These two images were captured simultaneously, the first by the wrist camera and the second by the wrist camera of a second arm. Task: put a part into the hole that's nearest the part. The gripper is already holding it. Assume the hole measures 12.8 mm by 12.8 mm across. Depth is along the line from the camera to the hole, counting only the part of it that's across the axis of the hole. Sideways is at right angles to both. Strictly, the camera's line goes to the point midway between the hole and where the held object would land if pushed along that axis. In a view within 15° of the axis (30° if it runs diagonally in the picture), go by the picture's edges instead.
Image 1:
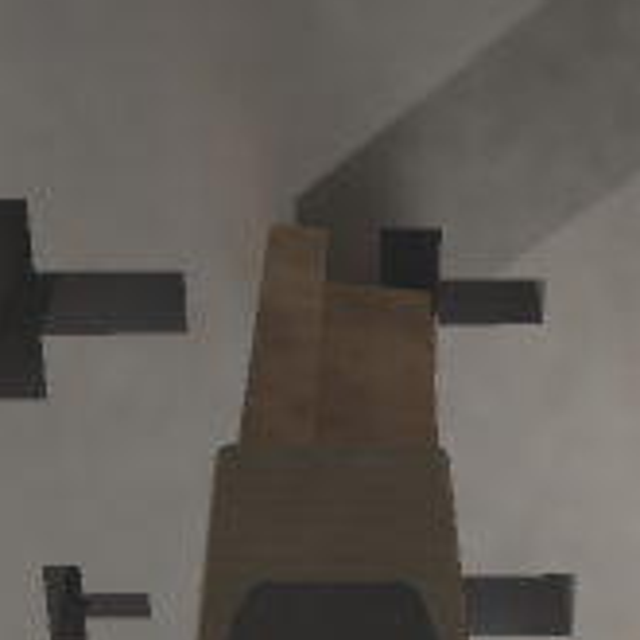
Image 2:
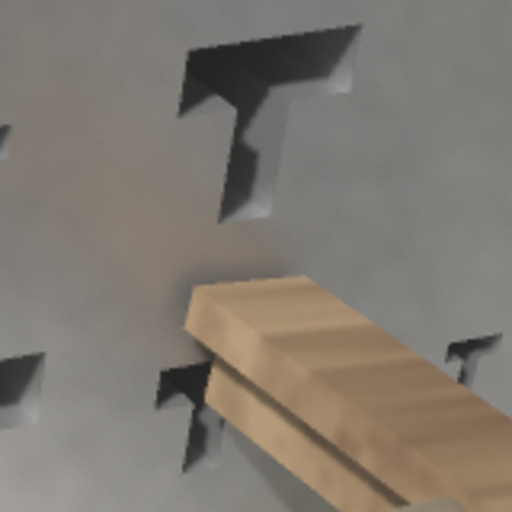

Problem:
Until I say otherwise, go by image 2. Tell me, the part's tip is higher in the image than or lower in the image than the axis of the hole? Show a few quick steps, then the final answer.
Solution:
Tip at [234, 340], hole at [208, 416]
Gap along the axis ≈ 1.3 mm
Pushed straight in, it lands at [227, 334]
Its miss has a component of 73.2 px toward the top of the picture
Scale that way ≈ 10.62 px/mm
Offset = 73.2 / 10.62 = 6.9 mm
Answer: higher
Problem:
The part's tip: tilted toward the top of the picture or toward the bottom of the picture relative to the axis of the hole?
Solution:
down
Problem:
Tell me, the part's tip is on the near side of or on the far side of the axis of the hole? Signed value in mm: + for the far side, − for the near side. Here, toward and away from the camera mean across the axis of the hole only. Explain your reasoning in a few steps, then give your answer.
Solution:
Image 2: tip at [234, 340], hole at [208, 416]
Image 1: tip at [345, 305], hole at [462, 302]
Let g be the gap along the axis, d the offset away from image 2's camera, and s the offset downward in image 2
s ≈ -6.9 mm
In image 2 it looks -3.3 mm out along the axis: 0.71 g + 0.71 d + 0.01 s = -3.3
In image 1 it looks -1.0 mm out along the axis: 0.52 g - 0.52 d + 0.68 s = -1.0
Solving: g = 1.3 mm, d = -5.8 mm
Answer: -5.8
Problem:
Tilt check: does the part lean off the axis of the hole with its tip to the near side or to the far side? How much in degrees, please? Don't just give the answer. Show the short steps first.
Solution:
Tip at [234, 340]
20 mm back along its center line: [360, 436]
If it were straight, that would be at [352, 443]
The difference has a component of 0.8 px to the far side
At about 7.56 px/mm, that's 0.8 / 7.56 = 0.1 mm
Its back end leans asin(0.1 / 20) = 0° that way
Answer: 0°
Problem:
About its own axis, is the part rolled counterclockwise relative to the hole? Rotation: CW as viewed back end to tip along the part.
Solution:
no
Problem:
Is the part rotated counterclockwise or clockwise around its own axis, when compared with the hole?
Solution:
clockwise
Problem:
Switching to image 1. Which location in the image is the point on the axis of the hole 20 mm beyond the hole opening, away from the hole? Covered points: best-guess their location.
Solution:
[484, 458]
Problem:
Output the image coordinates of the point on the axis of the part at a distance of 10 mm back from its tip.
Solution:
[342, 374]
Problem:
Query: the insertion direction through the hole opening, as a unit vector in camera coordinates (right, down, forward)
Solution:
[0.00, -0.48, 0.88]
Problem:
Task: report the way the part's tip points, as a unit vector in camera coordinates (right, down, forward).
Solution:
[0.03, -0.45, 0.89]
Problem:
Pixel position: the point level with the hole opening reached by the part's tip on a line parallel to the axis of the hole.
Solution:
[344, 297]
